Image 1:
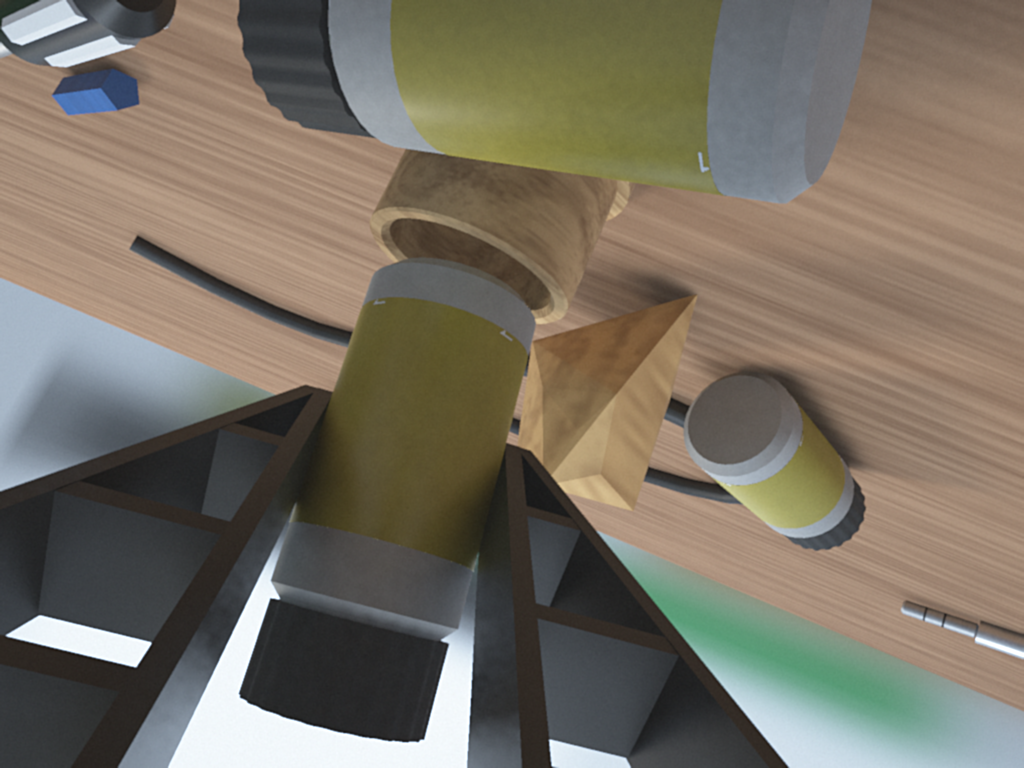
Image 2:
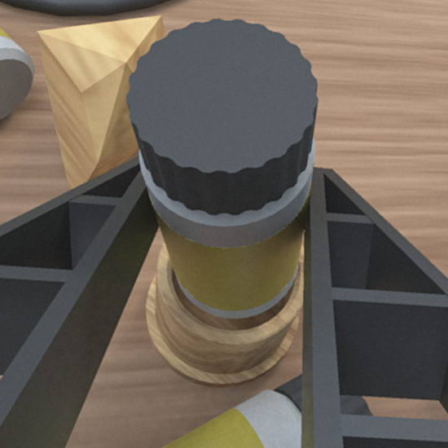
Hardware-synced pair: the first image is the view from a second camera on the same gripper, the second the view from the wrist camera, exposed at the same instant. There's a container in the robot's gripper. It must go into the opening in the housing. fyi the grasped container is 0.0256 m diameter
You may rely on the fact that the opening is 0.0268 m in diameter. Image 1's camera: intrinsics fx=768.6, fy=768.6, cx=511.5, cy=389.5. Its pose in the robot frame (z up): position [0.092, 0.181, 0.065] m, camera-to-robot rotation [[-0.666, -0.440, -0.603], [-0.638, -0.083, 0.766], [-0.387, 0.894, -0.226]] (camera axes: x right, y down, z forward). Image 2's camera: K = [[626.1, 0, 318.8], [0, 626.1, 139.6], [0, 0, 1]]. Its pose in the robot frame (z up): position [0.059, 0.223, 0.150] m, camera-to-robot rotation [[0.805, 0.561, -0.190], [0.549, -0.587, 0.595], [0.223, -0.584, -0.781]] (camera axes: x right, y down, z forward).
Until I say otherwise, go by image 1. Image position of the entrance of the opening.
[467, 272]
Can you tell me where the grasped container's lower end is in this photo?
[457, 294]
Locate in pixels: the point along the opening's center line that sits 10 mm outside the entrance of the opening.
[440, 329]
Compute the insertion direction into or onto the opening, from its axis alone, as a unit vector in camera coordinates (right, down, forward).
[0.39, -0.89, 0.23]
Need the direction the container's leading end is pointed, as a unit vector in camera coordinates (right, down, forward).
[0.24, -0.92, 0.30]
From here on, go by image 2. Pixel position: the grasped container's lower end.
[237, 260]
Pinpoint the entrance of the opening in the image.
[235, 267]
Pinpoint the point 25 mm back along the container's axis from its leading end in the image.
[233, 209]
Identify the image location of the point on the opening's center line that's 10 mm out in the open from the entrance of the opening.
[241, 246]
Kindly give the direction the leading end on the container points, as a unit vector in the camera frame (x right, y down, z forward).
[-0.08, 0.52, 0.85]
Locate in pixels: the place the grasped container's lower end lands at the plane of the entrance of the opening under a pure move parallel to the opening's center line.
[235, 268]
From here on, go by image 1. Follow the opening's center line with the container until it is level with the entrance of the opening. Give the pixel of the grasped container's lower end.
[467, 272]
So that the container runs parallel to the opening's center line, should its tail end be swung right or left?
Left
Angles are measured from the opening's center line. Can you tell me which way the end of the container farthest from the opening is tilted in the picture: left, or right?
Right
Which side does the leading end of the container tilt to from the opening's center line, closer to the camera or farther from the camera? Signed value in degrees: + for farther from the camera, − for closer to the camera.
6
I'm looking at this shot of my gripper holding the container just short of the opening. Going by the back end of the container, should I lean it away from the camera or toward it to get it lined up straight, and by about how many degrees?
Away from the camera, 6°
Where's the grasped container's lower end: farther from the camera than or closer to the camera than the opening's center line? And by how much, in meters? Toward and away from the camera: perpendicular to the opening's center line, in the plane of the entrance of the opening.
0.0001 m closer
